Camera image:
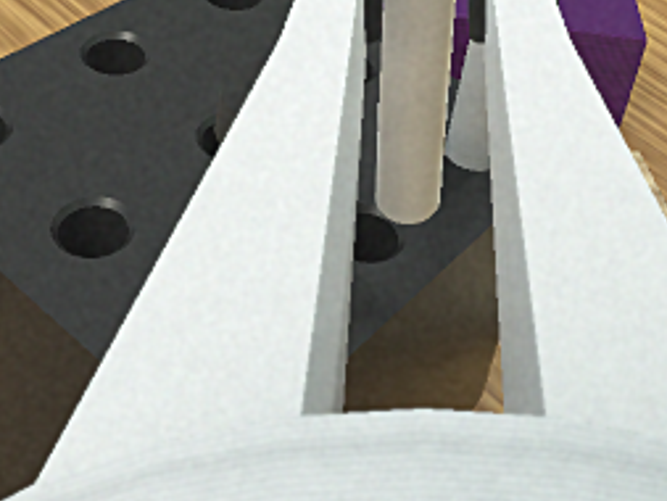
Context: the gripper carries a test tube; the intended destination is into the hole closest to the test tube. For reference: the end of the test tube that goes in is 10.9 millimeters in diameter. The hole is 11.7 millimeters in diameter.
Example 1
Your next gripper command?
Tilt the test tube's upper end 7° to the right, pivoting on its bottom. Shift the test tube 0.006 m to the left and 0.005 m away from the viewer. Then guide it straight in.
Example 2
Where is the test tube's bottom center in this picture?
(407, 202)
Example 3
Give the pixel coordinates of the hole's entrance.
(366, 232)
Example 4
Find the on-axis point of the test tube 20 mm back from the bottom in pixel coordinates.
(412, 109)
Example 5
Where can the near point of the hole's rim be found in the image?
(361, 257)
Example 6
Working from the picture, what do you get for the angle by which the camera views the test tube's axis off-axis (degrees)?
46
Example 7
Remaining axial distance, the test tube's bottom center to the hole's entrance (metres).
0.014 m
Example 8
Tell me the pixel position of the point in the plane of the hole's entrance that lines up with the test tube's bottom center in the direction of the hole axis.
(394, 260)
